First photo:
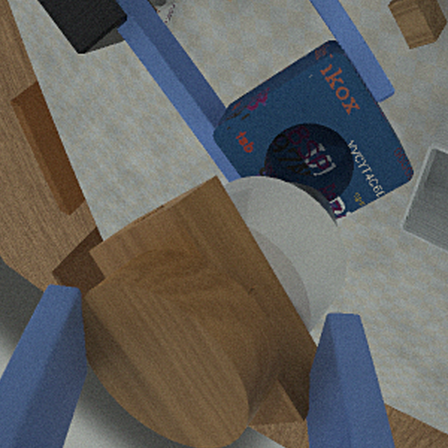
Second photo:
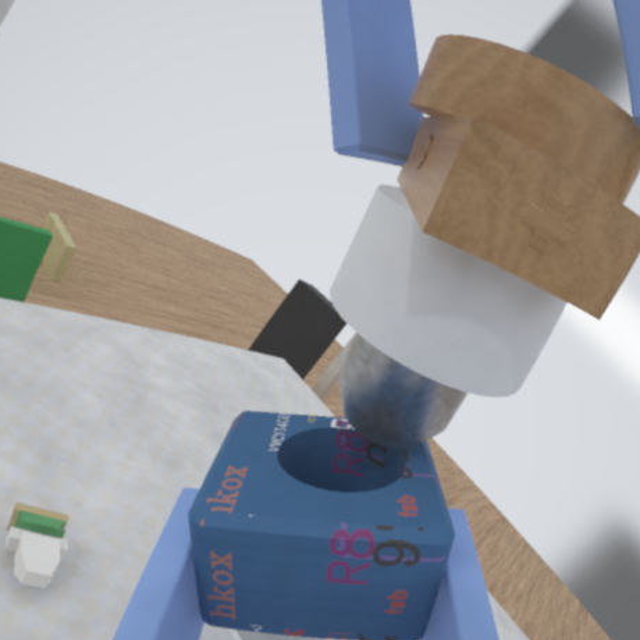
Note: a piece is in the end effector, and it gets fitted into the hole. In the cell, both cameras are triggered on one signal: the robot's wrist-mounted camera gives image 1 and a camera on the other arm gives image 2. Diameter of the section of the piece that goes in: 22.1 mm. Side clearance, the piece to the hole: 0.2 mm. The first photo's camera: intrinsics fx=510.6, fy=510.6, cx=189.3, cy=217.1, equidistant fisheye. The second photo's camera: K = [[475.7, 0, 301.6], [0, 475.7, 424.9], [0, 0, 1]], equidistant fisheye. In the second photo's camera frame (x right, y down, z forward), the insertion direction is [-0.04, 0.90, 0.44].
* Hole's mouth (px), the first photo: [309, 166]
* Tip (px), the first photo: [304, 214]
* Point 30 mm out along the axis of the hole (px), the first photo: [307, 223]
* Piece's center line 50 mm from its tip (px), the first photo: [199, 328]
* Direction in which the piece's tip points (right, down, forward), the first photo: [0.54, -0.42, 0.73]
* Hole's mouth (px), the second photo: [342, 456]
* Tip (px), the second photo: [382, 419]
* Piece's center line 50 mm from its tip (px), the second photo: [509, 166]
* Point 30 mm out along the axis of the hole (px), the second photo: [356, 280]
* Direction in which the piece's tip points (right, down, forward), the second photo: [-0.31, 0.73, 0.60]
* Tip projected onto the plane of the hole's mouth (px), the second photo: [380, 435]
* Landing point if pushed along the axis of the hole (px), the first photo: [304, 208]
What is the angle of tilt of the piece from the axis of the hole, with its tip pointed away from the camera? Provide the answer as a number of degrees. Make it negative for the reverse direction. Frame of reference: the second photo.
+11
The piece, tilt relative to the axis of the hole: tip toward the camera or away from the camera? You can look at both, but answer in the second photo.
Away
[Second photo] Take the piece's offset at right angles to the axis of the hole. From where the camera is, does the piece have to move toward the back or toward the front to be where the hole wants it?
front
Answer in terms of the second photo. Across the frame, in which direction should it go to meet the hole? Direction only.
left
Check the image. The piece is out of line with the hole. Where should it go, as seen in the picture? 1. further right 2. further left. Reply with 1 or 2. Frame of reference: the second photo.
2
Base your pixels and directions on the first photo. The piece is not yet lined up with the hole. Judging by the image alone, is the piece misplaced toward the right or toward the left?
Toward the left
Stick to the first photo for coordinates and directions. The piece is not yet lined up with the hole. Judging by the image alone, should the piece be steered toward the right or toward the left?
Toward the right
